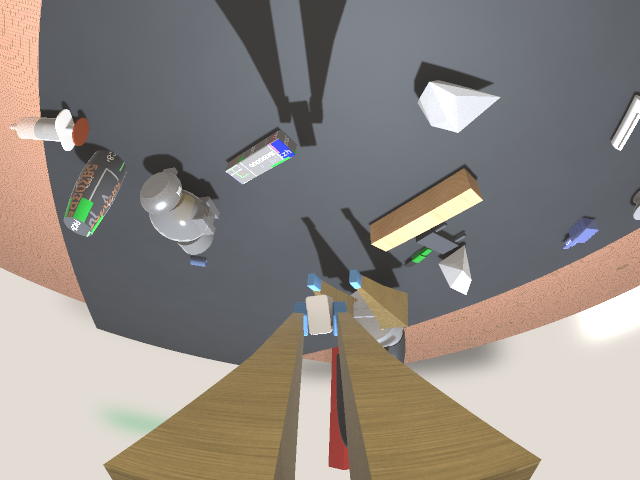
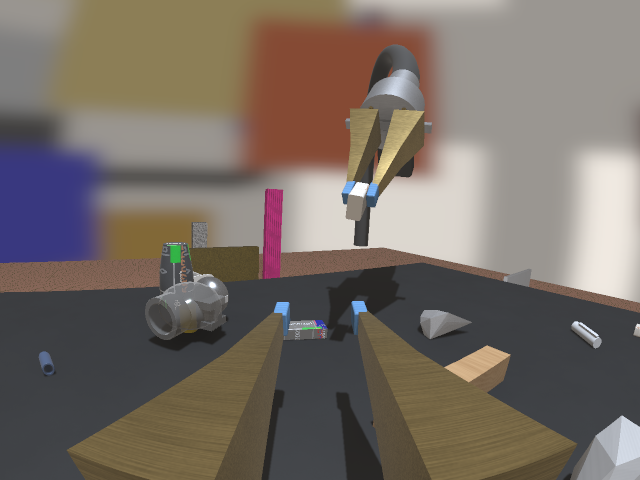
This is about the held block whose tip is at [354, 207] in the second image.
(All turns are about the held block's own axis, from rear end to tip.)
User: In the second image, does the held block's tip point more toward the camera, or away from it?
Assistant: Toward
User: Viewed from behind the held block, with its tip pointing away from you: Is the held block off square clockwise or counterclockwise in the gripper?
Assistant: Counterclockwise
